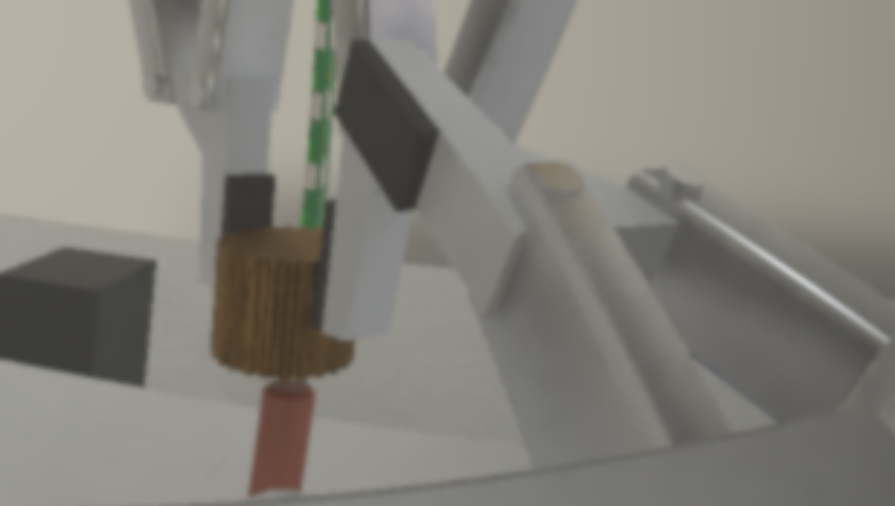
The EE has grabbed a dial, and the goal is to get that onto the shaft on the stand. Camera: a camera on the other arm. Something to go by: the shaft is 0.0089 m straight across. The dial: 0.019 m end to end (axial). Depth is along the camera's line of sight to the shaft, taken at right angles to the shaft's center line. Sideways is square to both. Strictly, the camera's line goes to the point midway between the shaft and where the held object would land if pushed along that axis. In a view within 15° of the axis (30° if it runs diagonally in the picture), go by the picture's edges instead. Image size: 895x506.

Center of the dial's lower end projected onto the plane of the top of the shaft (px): (278, 382)
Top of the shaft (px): (289, 385)
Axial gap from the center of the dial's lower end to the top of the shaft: 4.8 mm
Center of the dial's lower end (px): (282, 354)
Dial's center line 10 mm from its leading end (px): (286, 295)
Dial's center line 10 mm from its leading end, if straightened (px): (289, 294)
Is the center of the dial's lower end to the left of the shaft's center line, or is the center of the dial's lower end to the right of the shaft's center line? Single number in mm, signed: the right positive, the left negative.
-1.9
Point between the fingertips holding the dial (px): (287, 306)
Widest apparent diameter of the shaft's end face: 43 px
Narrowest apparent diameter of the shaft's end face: 13 px
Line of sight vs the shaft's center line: 72°
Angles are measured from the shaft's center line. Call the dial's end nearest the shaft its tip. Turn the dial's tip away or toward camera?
toward
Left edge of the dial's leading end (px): (215, 350)
